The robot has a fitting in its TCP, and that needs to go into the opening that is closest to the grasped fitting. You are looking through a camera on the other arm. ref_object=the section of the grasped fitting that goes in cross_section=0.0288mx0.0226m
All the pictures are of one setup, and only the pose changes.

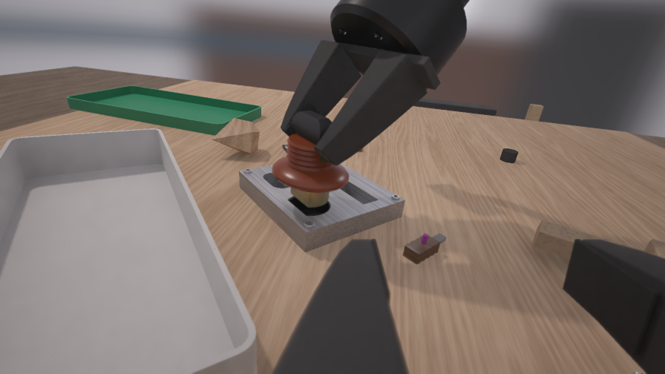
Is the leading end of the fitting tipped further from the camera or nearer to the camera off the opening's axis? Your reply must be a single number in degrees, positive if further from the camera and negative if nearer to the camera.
0
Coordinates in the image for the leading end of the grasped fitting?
[308, 198]
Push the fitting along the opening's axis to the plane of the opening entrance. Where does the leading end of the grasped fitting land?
[308, 204]

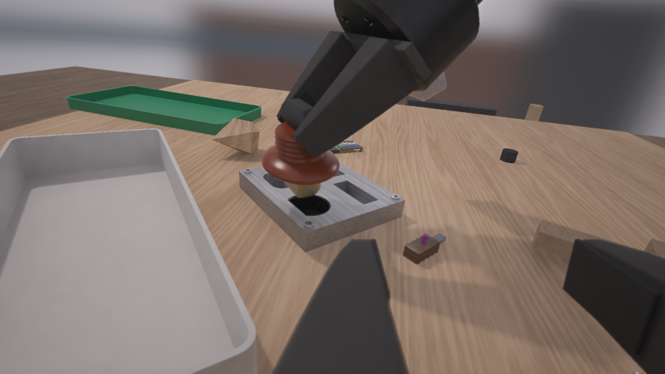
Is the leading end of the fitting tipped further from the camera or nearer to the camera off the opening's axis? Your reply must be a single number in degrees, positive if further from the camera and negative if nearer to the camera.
+6
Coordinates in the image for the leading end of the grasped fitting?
[300, 187]
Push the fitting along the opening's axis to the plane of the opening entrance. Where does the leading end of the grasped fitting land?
[299, 202]

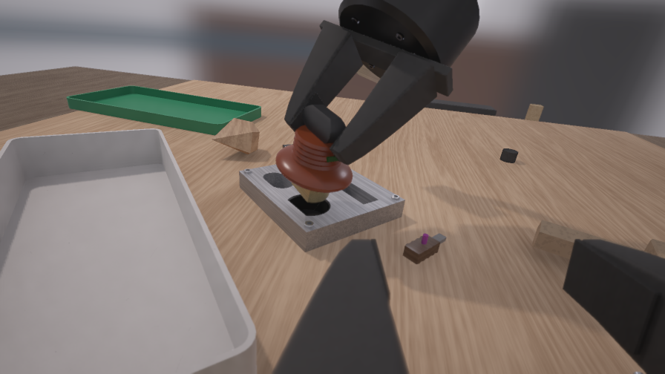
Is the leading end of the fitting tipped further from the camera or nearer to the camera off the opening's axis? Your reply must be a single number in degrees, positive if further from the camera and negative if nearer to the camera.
+7
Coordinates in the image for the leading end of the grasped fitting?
[308, 191]
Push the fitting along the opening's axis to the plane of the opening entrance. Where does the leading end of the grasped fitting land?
[308, 204]

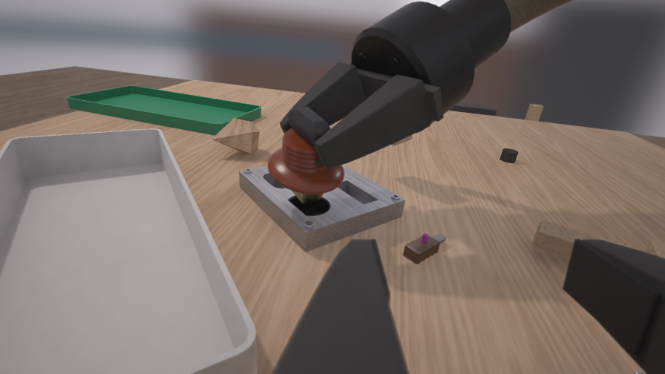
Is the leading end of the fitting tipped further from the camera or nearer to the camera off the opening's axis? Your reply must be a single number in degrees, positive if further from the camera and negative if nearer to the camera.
+11
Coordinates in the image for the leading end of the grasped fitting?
[304, 191]
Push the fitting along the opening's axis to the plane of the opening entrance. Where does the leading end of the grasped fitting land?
[303, 201]

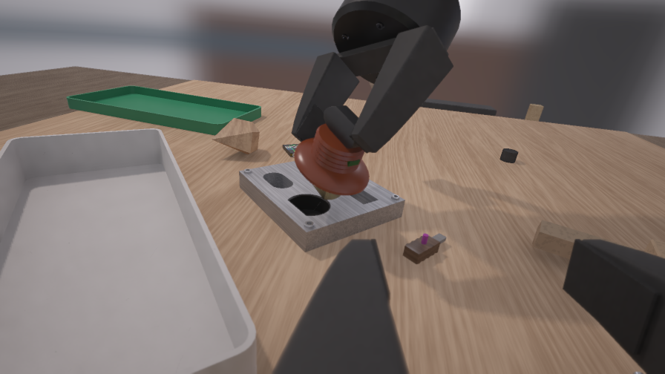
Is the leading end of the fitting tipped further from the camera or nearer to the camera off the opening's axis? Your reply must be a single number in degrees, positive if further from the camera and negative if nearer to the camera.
+16
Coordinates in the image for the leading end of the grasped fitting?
[324, 186]
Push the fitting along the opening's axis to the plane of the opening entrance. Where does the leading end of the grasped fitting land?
[322, 202]

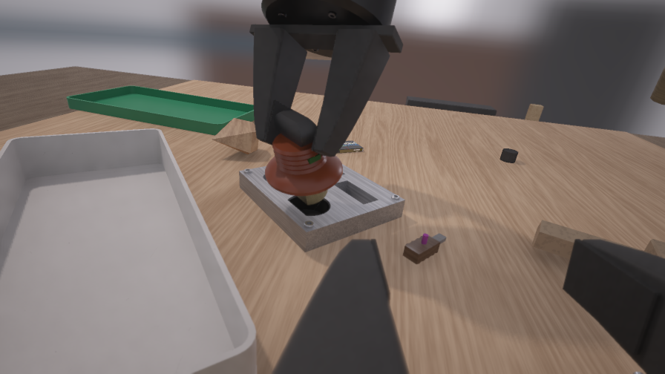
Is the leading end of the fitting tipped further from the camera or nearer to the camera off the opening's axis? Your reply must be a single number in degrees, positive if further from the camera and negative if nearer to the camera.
+11
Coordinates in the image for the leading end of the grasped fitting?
[308, 193]
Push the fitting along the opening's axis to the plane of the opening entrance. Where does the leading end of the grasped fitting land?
[307, 204]
